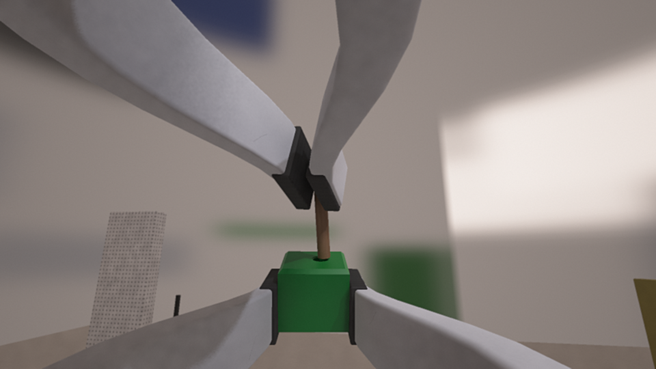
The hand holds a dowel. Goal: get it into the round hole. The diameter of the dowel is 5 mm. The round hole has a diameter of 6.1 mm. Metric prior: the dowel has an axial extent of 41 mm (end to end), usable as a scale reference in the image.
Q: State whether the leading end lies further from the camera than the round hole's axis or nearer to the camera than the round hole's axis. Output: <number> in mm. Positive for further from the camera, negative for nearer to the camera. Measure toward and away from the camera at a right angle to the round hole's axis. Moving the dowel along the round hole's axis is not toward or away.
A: -1.5
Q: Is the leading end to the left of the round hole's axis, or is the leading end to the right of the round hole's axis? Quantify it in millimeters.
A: 1.4 mm right
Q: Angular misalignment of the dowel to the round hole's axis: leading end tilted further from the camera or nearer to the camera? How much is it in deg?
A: 2° further
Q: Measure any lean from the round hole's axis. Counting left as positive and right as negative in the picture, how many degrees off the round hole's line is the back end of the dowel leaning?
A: 4°
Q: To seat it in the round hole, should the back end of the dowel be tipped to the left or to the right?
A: right
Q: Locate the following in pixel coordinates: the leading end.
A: (324, 256)
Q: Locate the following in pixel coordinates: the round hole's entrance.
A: (320, 258)
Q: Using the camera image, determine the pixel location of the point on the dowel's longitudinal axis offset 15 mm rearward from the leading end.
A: (322, 219)
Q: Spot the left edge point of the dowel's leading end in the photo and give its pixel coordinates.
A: (317, 256)
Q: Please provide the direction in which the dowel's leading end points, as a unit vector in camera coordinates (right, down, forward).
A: [0.05, 0.99, 0.12]
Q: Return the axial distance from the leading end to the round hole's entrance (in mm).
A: 1.3
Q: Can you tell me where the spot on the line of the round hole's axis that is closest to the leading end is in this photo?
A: (320, 255)
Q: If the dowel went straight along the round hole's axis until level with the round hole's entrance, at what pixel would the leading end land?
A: (324, 259)
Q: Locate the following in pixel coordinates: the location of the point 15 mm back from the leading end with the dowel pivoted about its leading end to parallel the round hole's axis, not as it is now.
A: (324, 218)
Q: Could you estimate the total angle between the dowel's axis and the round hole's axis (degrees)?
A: 4
